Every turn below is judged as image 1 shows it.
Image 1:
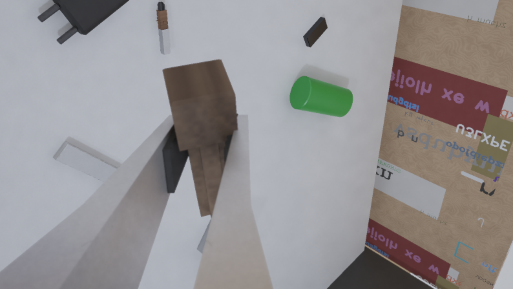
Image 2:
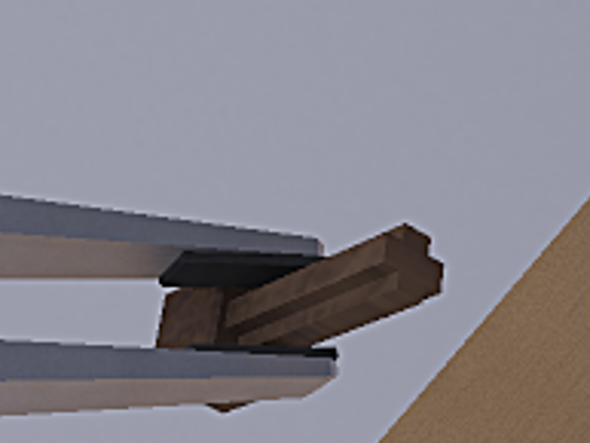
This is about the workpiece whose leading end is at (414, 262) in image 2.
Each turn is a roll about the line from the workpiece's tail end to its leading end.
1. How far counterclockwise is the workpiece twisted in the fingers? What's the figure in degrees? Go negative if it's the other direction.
17.4
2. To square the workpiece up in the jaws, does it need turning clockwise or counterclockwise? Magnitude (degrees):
17.4° clockwise
